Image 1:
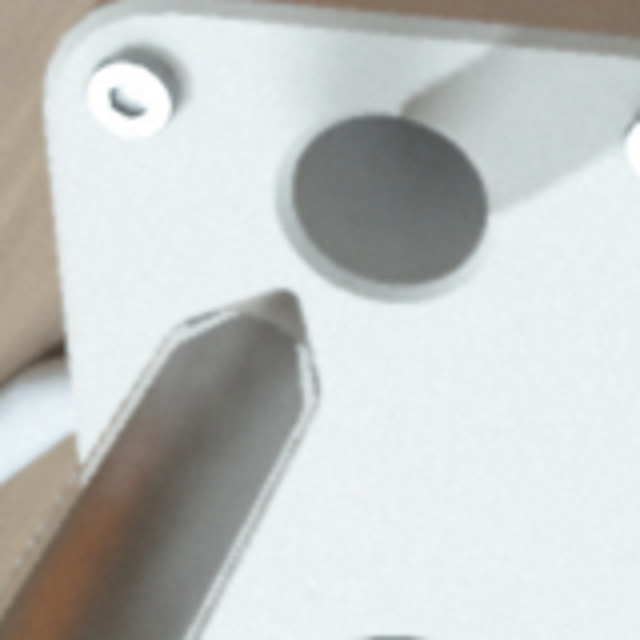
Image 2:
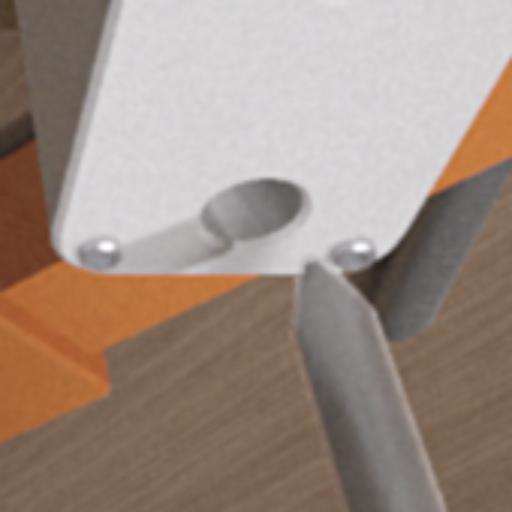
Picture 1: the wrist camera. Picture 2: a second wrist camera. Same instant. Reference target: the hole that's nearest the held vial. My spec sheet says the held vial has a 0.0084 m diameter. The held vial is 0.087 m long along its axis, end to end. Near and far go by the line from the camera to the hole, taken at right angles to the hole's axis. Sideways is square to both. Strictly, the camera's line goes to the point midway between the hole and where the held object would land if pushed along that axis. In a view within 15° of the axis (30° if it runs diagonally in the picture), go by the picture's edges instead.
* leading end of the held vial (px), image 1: x=282, y=304
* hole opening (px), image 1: x=386, y=208
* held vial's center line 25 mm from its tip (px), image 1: x=109, y=603
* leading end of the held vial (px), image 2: x=310, y=259
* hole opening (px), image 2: x=253, y=215
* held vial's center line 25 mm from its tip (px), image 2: x=386, y=491
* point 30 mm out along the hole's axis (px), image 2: x=331, y=478
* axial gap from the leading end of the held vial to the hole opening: 7.3 mm
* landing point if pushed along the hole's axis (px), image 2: x=292, y=203
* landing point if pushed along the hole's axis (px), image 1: x=321, y=235

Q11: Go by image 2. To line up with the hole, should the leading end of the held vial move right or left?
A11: left

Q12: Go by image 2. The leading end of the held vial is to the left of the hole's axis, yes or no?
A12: no

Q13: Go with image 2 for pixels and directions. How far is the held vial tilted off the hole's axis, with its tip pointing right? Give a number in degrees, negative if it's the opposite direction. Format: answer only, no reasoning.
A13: 0

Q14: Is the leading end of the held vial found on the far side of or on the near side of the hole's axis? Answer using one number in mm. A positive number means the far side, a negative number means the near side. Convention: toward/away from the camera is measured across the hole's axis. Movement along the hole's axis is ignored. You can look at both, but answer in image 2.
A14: -0.3
